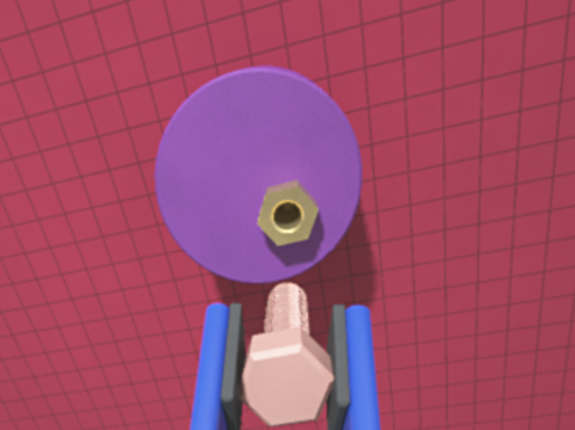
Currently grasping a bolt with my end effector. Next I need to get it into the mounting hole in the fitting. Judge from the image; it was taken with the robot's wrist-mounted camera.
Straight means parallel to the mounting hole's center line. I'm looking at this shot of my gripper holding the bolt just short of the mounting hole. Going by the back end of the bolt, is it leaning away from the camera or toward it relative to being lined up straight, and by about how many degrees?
Toward the camera, 5°
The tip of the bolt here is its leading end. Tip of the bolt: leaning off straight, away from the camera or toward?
Away
